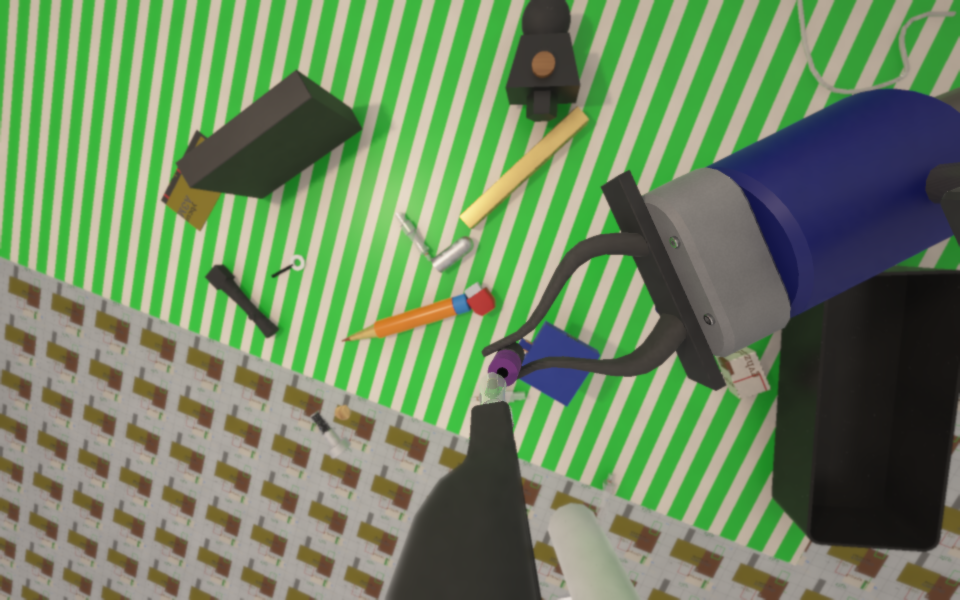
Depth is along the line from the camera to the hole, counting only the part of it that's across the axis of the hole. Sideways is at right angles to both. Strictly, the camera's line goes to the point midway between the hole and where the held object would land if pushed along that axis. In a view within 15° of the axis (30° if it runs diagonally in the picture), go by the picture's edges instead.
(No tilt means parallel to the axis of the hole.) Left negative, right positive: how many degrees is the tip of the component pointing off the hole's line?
-11°

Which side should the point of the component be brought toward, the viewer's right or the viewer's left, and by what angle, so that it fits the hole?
The viewer's right, 11°

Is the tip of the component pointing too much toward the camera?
No

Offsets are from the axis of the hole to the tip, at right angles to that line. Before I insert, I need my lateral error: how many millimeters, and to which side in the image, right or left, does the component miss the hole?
3.0 mm, left

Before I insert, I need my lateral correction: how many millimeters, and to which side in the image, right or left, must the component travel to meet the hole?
3.0 mm, right

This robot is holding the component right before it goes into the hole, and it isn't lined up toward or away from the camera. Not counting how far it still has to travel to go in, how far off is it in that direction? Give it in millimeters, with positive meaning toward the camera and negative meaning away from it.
-3.0 mm

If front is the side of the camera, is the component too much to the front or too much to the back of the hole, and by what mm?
Too much to the back, 3.0 mm.
